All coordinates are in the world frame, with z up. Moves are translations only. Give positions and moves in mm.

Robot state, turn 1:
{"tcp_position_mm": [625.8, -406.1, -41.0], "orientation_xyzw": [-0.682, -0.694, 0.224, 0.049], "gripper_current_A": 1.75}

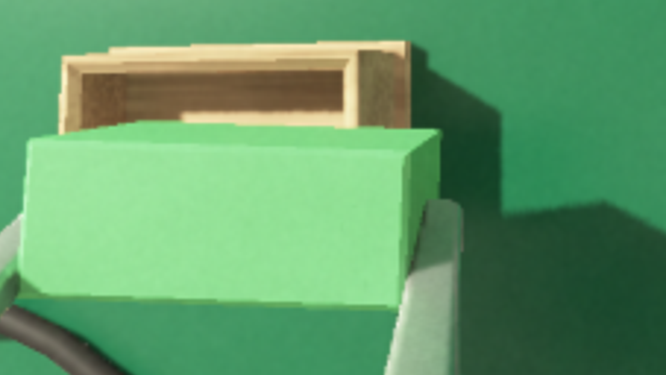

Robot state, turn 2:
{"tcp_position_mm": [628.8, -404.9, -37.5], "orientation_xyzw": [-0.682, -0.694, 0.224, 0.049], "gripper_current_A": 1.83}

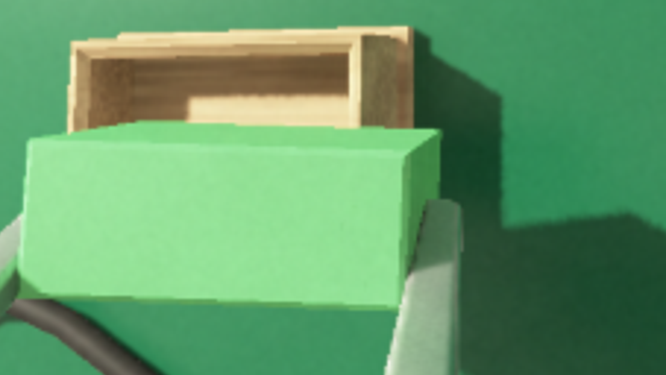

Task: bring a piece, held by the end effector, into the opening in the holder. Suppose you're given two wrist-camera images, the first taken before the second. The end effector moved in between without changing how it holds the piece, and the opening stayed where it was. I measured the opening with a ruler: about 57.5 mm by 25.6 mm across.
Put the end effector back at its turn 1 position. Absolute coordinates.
[625.8, -406.1, -41.0]
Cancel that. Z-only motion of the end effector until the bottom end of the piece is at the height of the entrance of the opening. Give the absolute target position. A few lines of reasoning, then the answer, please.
Now at [628.8, -404.9, -37.5]
Move by [0.0, 0.0, -11.5]
x: 628.8 + 0.0 = 628.8
y: -404.9 + 0.0 = -404.9
z: -37.5 - 11.5 = -49.0
Answer: [628.8, -404.9, -49.0]
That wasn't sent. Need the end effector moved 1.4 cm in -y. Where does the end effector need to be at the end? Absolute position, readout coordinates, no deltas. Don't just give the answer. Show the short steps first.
Now at [628.8, -404.9, -37.5]
Move by [0.0, -14.0, 0.0]
x: 628.8 + 0.0 = 628.8
y: -404.9 - 14.0 = -418.9
z: -37.5 + 0.0 = -37.5
Answer: [628.8, -418.9, -37.5]
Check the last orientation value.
[-0.682, -0.694, 0.224, 0.049]
